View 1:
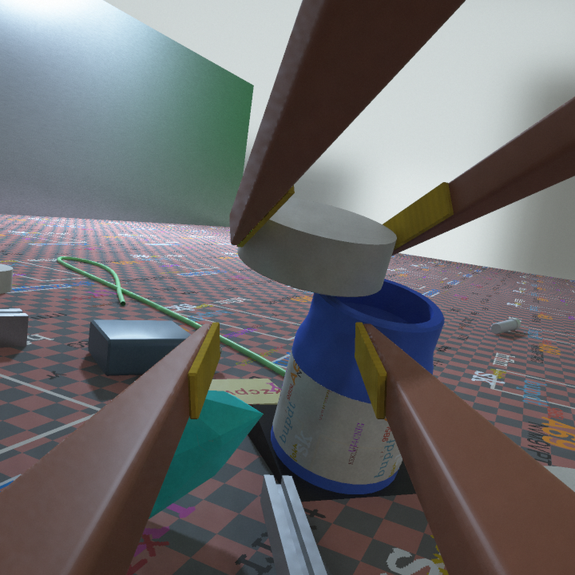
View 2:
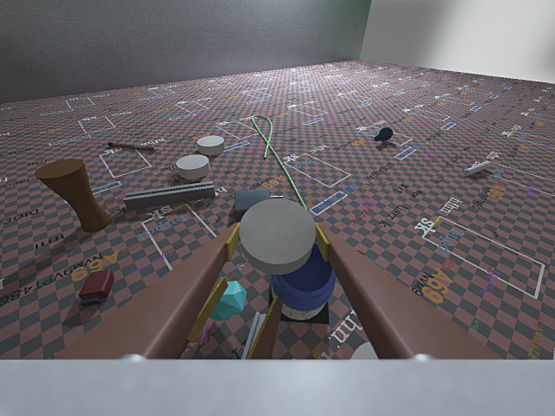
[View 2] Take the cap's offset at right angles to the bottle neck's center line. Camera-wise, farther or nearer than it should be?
Farther
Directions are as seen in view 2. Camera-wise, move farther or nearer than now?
Nearer
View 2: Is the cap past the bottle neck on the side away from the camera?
Yes
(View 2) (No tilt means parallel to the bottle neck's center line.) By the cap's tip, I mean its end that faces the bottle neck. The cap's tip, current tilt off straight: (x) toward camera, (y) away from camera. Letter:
x
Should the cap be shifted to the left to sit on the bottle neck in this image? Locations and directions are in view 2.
No
